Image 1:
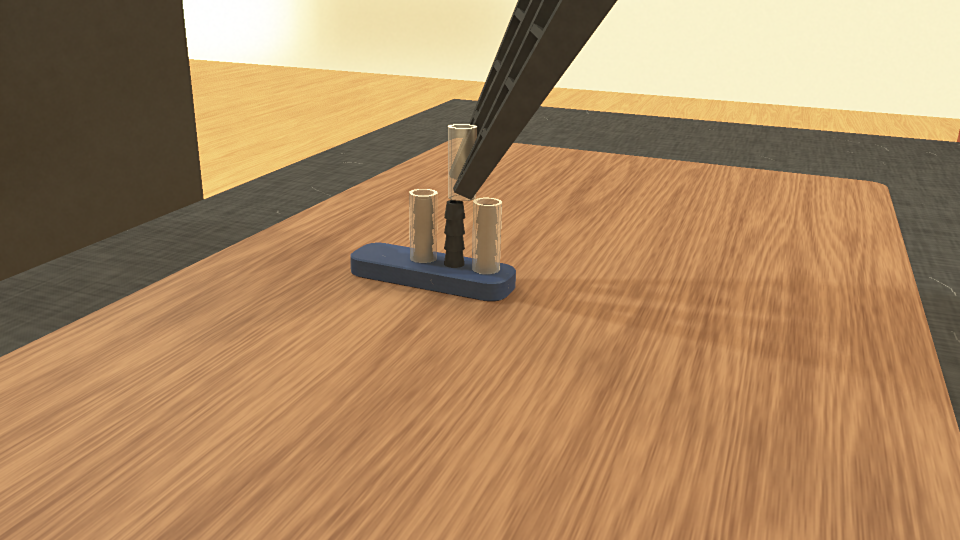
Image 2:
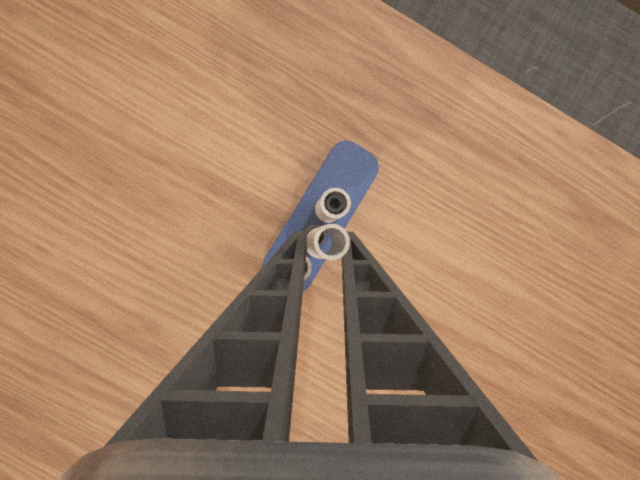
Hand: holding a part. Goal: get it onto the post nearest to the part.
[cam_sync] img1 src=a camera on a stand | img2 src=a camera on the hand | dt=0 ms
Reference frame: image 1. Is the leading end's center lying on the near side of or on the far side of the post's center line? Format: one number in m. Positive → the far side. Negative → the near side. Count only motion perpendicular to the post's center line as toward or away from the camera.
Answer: 0.0020
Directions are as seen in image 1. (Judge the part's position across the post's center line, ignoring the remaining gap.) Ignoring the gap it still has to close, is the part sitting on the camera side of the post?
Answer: No
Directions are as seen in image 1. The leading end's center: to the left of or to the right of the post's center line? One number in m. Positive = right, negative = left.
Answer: 0.0030
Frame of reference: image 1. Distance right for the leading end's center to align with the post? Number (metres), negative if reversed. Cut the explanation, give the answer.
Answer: -0.0030
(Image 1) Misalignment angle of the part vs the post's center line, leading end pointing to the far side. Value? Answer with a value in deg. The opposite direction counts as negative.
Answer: -3
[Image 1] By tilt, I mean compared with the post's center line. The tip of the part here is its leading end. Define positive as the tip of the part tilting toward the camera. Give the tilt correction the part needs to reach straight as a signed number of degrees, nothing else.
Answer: -3
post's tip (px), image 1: (454,202)
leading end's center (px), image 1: (461,198)
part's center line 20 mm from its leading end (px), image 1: (462,151)
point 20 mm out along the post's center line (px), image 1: (455,155)
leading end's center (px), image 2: (320,243)
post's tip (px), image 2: (315,235)
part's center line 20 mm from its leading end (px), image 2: (327,242)
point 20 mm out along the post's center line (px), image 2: (319,233)
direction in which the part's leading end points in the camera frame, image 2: [-0.12, 0.03, 0.99]
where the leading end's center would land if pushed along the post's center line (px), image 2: (319,243)
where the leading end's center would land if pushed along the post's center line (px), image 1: (461,200)
